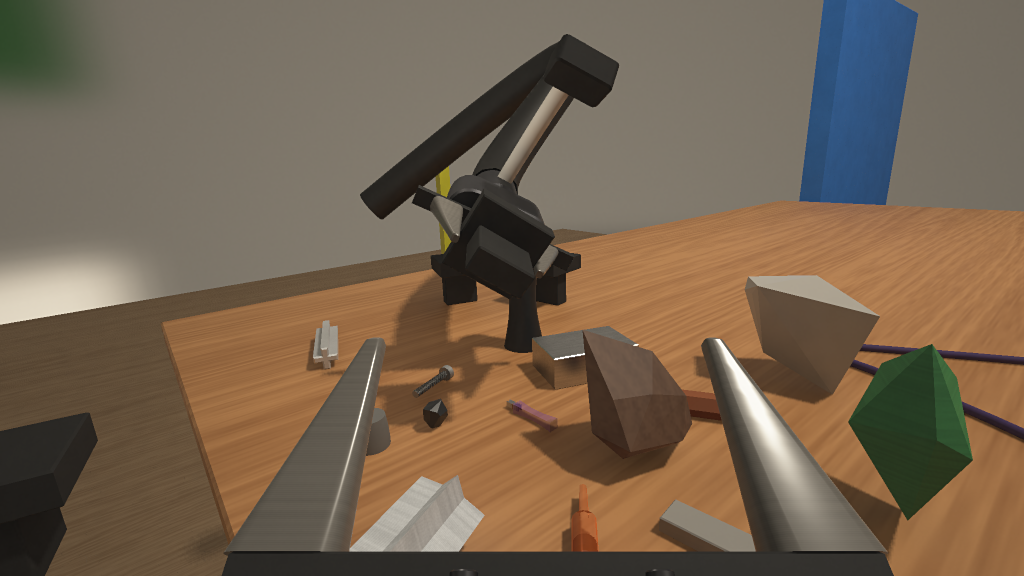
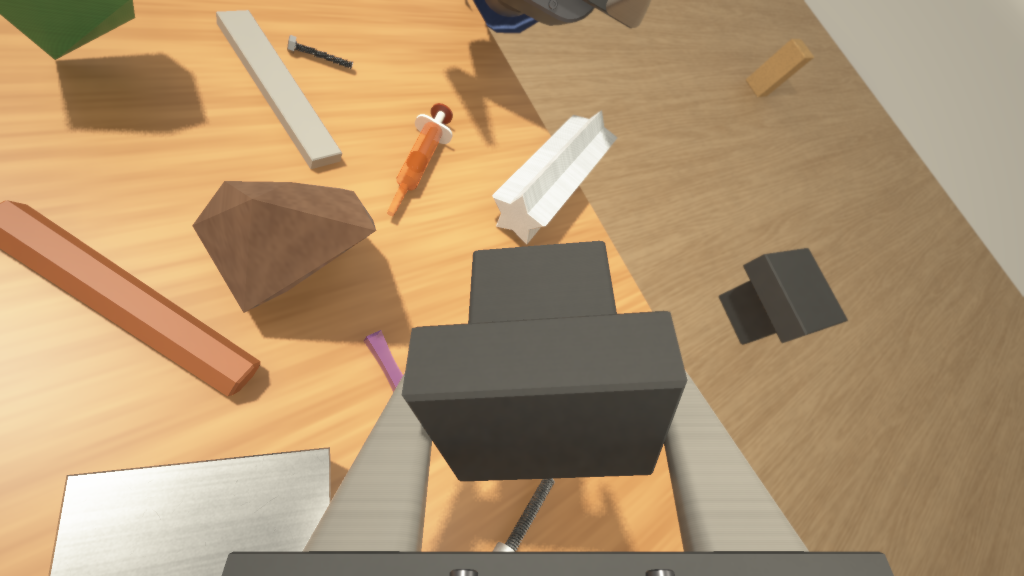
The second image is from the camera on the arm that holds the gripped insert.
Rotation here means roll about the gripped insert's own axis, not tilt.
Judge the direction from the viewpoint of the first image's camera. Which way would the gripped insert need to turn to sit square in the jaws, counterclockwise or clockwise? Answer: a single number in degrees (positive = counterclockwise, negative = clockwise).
7
